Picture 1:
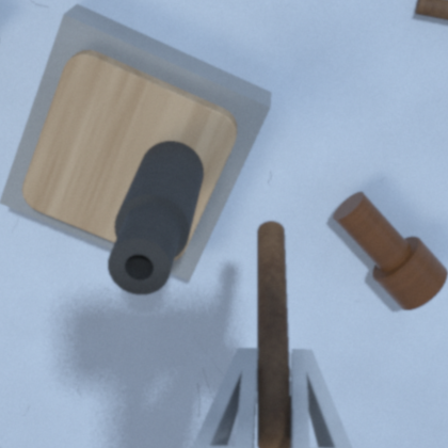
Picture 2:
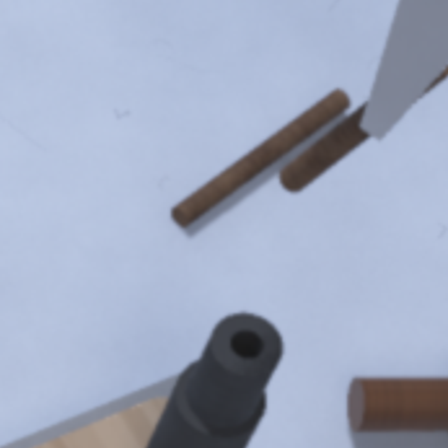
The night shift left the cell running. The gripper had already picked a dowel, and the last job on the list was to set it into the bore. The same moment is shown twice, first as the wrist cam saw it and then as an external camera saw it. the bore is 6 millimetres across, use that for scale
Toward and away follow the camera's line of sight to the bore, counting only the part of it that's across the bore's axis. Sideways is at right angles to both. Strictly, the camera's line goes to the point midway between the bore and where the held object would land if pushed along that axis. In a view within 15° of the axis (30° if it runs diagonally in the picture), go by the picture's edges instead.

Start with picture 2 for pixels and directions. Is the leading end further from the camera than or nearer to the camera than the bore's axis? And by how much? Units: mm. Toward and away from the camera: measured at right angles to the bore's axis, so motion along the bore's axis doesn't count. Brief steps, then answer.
Picture 2: leading end at [292, 179], bore at [246, 344]
Picture 1: leading end at [271, 231], bore at [139, 267]
Let g be the gap along the axis, d the offset away from picture 2's camera, and s the offset to the right in picture 2
s ≈ -5.6 mm
In picture 2 it looks 29.8 mm out along the axis: 0.54 g + 0.84 d + 0.01 s = 29.8
In picture 1 it looks -14.6 mm out along the axis: 0.46 g - 0.49 d + 0.74 s = -14.6
Solving: g = 9.0 mm, d = 29.8 mm
Answer: further, 29.8 mm
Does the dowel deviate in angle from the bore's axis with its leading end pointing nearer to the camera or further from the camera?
further
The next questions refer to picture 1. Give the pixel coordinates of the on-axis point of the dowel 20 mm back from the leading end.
[272, 304]
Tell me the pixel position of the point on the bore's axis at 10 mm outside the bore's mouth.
[131, 289]
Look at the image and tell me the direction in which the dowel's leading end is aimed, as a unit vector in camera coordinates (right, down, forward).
[-0.01, -0.67, 0.74]
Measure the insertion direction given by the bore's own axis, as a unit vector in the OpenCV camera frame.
[0.02, -0.44, 0.90]
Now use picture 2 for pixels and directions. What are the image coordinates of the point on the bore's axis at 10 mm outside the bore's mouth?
[261, 316]
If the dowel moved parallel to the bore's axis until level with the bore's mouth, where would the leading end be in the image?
[279, 206]
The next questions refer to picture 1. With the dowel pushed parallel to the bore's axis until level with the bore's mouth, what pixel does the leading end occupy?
[271, 213]
